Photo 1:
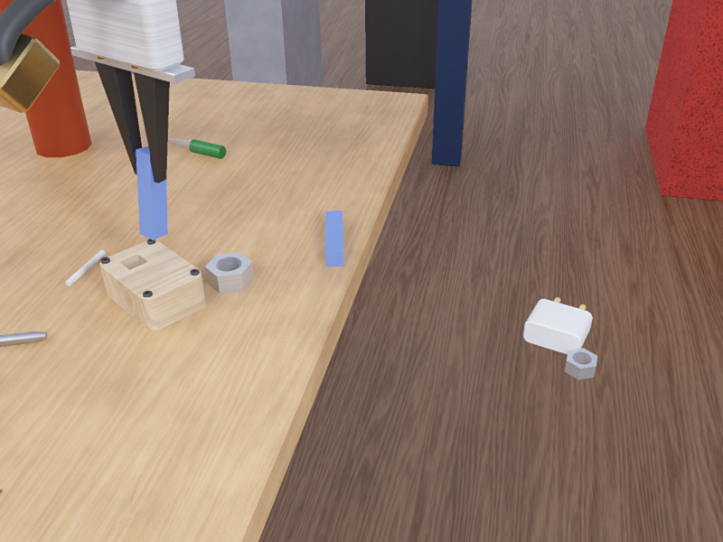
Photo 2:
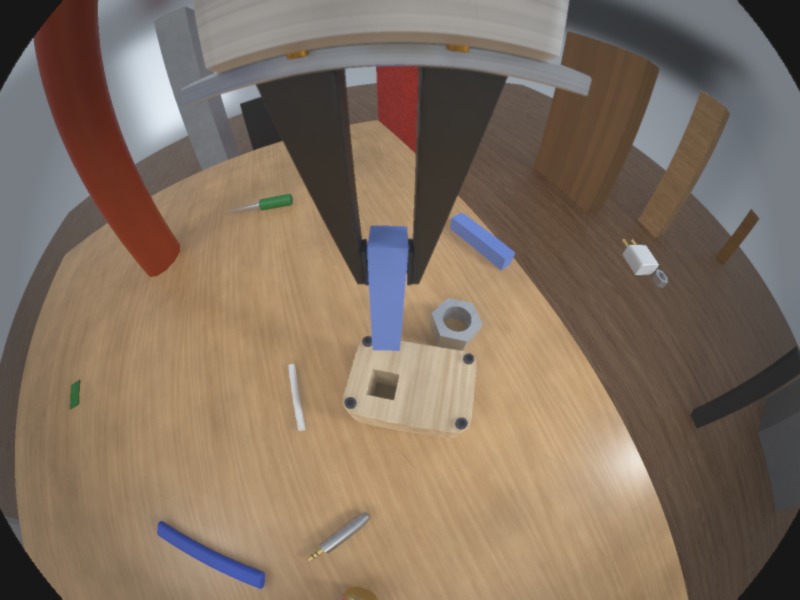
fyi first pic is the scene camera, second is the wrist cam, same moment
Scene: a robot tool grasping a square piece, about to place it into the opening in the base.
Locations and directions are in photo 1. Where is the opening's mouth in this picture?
(133, 261)

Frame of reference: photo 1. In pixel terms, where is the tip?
(153, 234)

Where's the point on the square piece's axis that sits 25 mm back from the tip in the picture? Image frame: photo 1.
(152, 204)

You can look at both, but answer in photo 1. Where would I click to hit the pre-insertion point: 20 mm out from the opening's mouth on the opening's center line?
(128, 239)

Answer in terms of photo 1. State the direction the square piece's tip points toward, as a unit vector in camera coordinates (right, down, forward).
[-0.11, 0.87, 0.48]

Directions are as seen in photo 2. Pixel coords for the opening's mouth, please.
(383, 384)

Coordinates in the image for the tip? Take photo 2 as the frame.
(386, 339)

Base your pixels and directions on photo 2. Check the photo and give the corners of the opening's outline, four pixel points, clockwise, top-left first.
(372, 368), (399, 374), (393, 400), (366, 394)

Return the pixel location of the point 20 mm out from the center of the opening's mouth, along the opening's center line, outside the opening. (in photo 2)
(380, 372)

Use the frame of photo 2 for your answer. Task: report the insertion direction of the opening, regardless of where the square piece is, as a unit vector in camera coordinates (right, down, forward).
[0.00, 0.57, 0.82]

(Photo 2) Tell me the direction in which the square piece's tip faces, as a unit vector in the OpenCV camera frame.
[-0.04, 0.67, 0.74]

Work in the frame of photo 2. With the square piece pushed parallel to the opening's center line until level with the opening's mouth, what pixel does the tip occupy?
(387, 350)

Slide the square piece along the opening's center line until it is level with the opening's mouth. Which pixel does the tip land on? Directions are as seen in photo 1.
(157, 249)

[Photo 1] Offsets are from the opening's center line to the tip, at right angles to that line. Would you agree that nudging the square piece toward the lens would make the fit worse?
No

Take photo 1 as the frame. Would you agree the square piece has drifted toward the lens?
No

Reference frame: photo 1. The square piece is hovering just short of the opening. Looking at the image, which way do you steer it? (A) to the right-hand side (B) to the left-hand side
B

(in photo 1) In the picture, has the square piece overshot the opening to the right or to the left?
It has overshot to the right.

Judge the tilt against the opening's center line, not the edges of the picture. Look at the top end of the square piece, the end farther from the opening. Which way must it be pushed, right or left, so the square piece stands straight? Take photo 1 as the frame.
Left

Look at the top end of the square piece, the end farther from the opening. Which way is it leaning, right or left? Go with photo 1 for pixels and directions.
Right

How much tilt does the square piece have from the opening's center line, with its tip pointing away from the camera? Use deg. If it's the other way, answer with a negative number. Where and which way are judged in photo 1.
-2

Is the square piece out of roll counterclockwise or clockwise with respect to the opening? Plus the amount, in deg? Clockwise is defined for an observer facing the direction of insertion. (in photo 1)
11 degrees counterclockwise

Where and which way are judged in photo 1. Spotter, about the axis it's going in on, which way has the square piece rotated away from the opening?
Counterclockwise
